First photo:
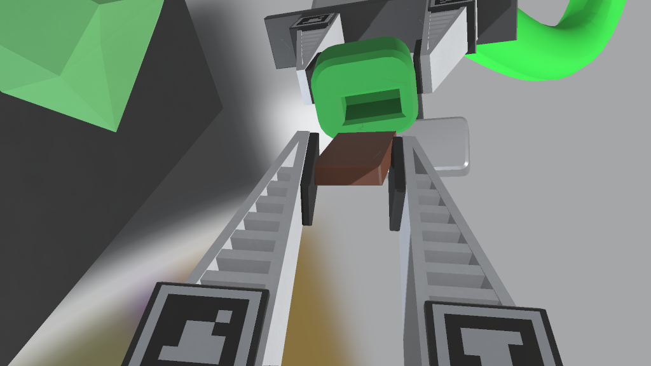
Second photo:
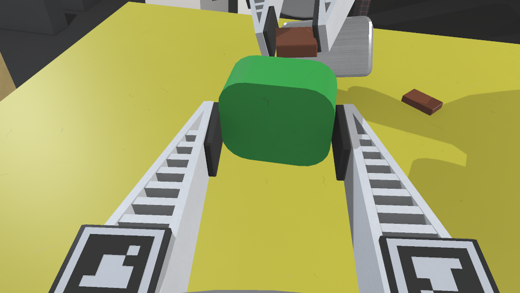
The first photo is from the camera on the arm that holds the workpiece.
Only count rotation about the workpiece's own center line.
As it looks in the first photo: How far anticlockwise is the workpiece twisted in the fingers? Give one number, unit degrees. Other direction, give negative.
9
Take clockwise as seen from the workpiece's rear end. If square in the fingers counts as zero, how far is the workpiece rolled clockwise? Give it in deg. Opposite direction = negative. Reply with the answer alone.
-9
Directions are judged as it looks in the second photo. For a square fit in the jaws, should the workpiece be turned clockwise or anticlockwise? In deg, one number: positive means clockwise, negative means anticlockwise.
-9
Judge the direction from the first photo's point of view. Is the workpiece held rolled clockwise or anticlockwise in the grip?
anticlockwise
